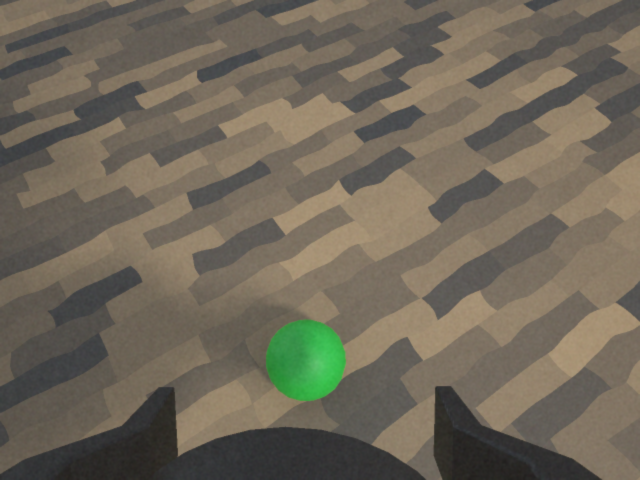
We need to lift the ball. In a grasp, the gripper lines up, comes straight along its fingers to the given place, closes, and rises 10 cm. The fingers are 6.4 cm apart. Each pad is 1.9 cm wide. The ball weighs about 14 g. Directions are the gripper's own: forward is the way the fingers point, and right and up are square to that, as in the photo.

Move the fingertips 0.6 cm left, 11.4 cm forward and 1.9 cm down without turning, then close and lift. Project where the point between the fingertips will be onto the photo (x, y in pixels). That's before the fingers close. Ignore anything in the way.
(302, 341)

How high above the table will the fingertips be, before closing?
1.2 cm

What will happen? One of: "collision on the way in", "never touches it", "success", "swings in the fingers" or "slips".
success

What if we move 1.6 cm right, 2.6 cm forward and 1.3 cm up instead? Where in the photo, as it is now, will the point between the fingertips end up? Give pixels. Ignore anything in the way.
(361, 337)

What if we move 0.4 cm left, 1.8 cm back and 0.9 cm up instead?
(280, 423)

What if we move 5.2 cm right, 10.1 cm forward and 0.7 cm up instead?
(434, 291)

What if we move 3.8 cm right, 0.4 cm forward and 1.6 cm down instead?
(451, 474)

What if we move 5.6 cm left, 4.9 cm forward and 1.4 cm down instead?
(148, 391)

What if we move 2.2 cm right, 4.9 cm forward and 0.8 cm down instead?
(374, 372)

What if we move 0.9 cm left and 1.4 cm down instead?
(269, 475)

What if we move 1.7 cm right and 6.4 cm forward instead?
(358, 336)
